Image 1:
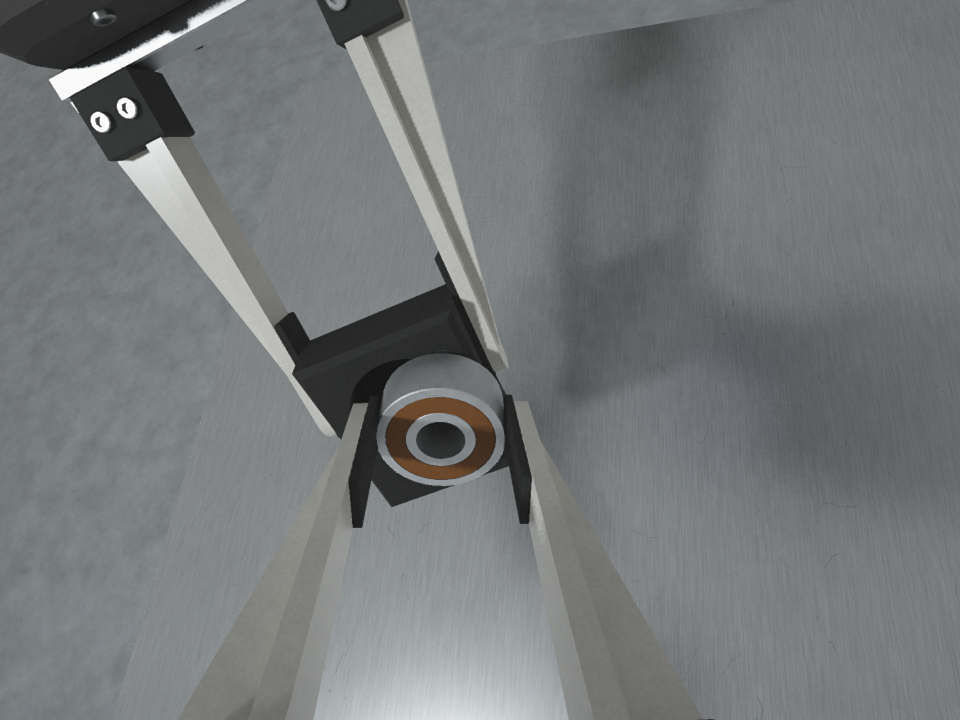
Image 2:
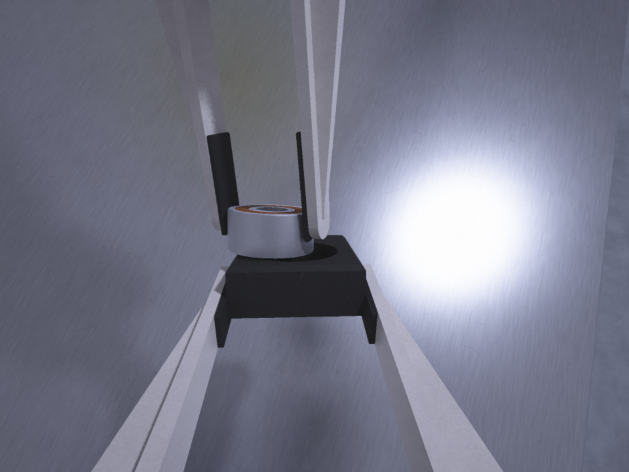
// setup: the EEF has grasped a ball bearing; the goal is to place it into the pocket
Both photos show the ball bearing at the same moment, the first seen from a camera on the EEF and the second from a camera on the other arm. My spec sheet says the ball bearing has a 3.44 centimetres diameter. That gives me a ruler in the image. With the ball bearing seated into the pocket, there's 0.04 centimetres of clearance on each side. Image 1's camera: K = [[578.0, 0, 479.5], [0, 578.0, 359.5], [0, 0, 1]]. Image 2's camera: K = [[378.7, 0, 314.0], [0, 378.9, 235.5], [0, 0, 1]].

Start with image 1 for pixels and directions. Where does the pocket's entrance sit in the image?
(411, 409)

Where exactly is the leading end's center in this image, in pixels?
(443, 403)

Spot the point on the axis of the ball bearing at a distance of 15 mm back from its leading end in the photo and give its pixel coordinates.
(440, 438)

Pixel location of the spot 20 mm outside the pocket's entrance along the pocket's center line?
(407, 456)

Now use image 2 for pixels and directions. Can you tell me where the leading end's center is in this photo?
(271, 248)

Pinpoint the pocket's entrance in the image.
(294, 250)

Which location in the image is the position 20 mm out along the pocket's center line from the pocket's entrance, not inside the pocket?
(294, 201)

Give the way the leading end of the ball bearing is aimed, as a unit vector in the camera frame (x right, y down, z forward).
[-0.04, 0.98, 0.18]

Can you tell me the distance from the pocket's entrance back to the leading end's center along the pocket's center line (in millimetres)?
0.9 mm

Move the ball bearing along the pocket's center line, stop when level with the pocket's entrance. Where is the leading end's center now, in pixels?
(271, 250)

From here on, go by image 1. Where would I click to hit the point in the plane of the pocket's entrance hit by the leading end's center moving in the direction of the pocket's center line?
(443, 401)

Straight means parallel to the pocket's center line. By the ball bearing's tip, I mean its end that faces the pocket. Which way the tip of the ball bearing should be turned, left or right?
It should be turned to the left.

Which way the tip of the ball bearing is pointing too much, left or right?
It points too much to the right.

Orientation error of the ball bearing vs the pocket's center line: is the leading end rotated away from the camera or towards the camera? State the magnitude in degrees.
Towards, 1 degree

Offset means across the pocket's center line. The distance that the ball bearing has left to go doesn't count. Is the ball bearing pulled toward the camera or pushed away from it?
pulled

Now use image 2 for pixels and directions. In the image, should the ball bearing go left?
No

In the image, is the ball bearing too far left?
Yes

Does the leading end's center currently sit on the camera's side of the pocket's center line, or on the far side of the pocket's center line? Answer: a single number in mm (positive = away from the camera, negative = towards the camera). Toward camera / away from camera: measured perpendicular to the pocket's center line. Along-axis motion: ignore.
1.6

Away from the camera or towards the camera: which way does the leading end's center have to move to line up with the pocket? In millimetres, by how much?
Towards, 1.6 mm
